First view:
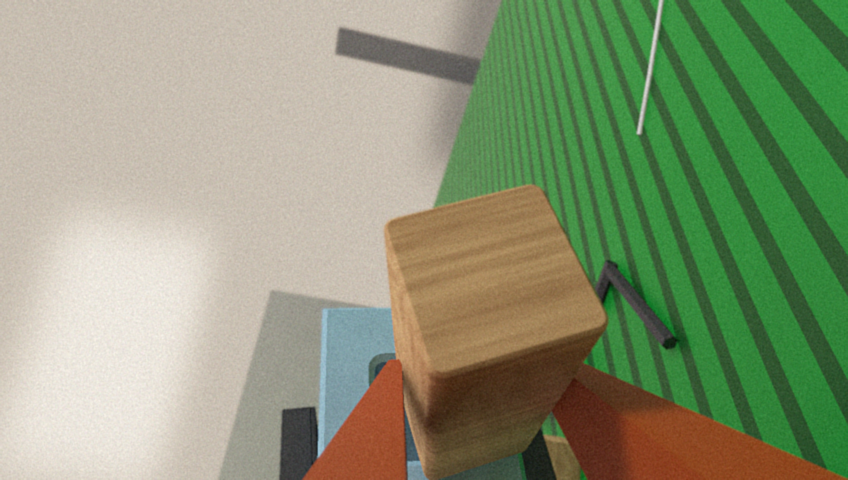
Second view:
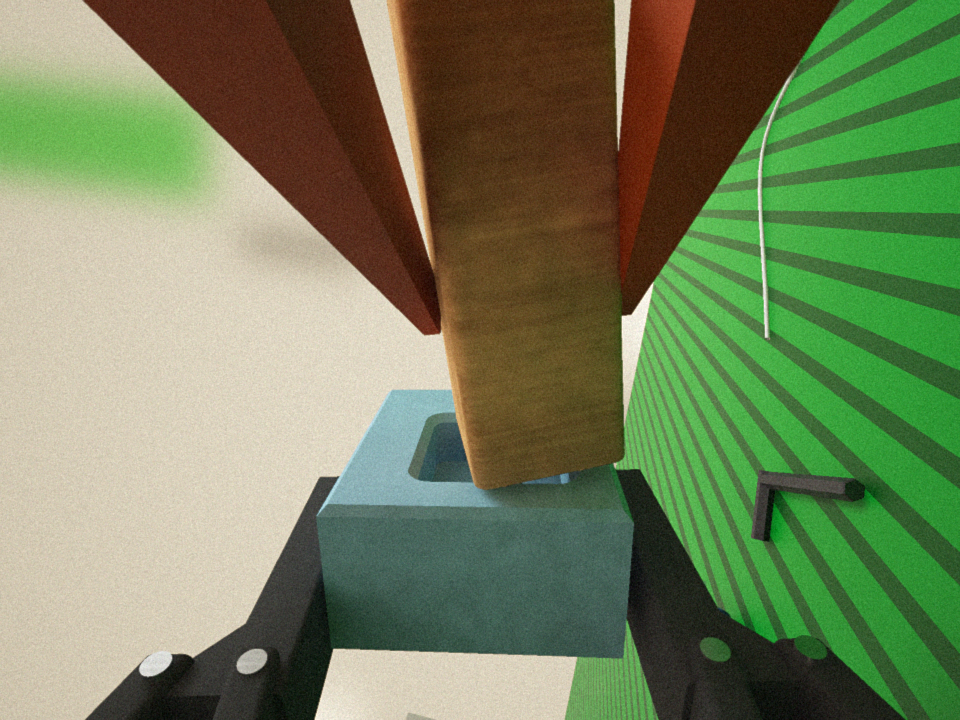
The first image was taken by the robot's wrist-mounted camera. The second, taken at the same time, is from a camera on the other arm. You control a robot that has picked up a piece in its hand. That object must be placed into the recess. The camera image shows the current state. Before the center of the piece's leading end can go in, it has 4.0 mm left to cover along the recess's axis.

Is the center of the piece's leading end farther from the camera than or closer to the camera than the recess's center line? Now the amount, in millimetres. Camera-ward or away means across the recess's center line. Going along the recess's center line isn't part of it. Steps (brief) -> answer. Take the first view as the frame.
The first view: tip at [461, 413], recess at [429, 404]
The second view: tip at [533, 436], recess at [495, 443]
Let g be the gap along the axis, d the offset away from the first view's camera, and s the offset to the right in the first view
s ≈ 9.7 mm
In the first view it looks -0.1 mm out along the axis: 0.43 g + 0.9 d - 0.06 s = -0.1
In the second view it looks 1.3 mm out along the axis: 0.9 g + 0.4 d - 0.17 s = 1.3
Solving: g = 3.9 mm, d = -1.3 mm
=> closer, 1.3 mm

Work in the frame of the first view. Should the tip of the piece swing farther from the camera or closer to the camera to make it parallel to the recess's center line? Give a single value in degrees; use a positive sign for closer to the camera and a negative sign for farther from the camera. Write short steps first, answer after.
Tip at [461, 413]
50 mm back along its center line: [475, 348]
If it were straight, that would be at [493, 318]
The difference has a component of 32.1 px closer to the camera
At about 3.82 px/mm, that's 32.1 / 3.82 = 8.4 mm
Its rear end leans asin(8.4 / 50) = 10° that way, so its tip points farther from the camera
=> 10

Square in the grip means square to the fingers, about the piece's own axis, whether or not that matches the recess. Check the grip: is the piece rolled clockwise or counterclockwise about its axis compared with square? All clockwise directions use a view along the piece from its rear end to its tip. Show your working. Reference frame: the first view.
Across its tip, its midline runs from [413, 428] to [508, 399]
Square in the fingers, that would run from [411, 417] to [511, 409]
So it's rolled about 13° counterclockwise
=> counterclockwise

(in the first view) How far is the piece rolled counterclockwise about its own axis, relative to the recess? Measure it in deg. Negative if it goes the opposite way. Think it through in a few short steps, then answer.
Across its tip, its midline runs from [413, 428] to [508, 399]
Matched to the recess, that would run from [411, 417] to [511, 409]
So it's rolled about 13° counterclockwise
=> 13

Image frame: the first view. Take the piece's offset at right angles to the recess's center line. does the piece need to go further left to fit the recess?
yes

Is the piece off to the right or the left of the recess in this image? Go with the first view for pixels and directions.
The right

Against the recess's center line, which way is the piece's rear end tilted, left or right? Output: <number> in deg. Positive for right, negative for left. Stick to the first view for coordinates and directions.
-3
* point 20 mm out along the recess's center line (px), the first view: [436, 372]
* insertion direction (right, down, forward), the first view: [-0.10, 0.65, 0.75]
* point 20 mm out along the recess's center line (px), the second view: [494, 359]
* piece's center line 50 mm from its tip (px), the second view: [509, 202]
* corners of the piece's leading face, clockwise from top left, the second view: [458, 416], [576, 393], [624, 461], [479, 491]
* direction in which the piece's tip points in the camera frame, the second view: [0.13, 0.90, 0.43]
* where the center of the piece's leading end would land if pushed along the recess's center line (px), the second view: [533, 453]
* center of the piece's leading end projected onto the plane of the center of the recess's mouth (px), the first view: [459, 419]

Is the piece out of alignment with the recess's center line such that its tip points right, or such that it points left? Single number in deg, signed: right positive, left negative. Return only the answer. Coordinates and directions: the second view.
6
